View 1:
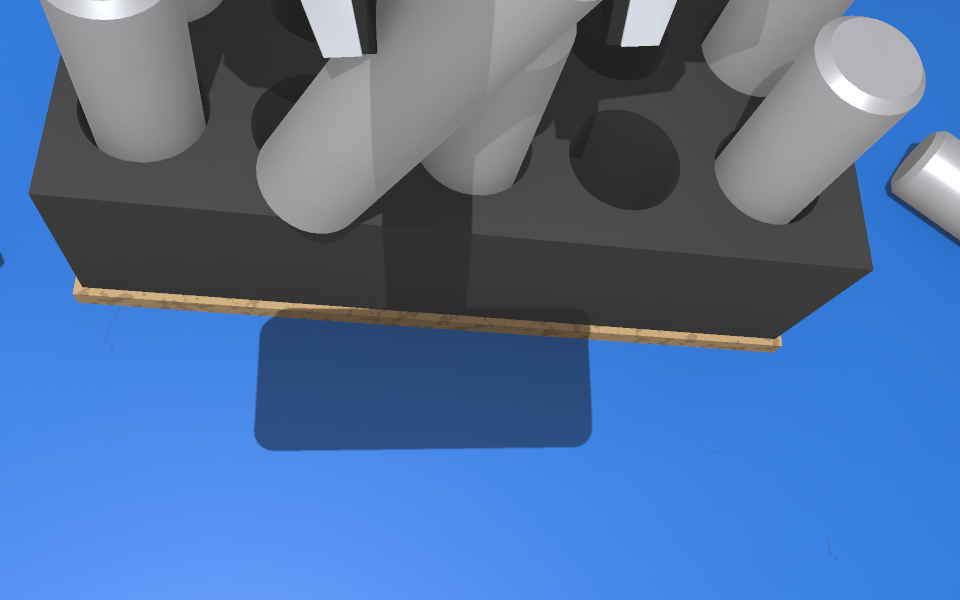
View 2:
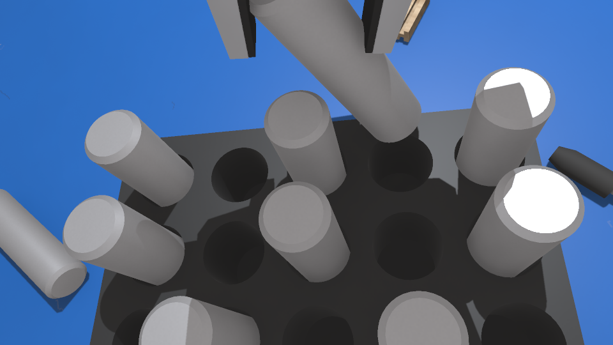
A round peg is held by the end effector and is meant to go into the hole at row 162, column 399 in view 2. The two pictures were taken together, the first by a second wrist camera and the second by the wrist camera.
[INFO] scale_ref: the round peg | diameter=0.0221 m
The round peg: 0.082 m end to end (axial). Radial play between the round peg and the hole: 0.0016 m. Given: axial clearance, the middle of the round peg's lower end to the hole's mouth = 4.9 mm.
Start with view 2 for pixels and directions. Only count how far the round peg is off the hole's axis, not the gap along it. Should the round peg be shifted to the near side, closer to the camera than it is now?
Yes
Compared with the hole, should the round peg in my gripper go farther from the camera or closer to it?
It should go closer to the camera.
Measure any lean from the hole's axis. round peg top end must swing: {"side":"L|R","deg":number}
{"side":"R","deg":22}
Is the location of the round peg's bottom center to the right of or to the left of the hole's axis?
Left
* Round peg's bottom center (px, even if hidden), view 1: (308, 184)
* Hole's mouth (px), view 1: (314, 125)
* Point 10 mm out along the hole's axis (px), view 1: (314, 97)
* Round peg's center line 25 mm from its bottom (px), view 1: (363, 125)
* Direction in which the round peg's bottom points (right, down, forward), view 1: [-0.53, 0.30, 0.79]
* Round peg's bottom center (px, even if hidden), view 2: (396, 119)
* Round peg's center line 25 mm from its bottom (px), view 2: (369, 87)
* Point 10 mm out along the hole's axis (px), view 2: (400, 151)
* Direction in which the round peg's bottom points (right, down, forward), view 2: [0.55, 0.36, 0.76]
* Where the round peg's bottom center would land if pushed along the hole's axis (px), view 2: (396, 125)
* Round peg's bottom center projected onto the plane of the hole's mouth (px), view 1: (308, 196)
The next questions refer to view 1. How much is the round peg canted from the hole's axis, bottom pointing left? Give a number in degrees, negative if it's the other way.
22
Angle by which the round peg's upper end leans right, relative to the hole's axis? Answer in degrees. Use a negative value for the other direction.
22
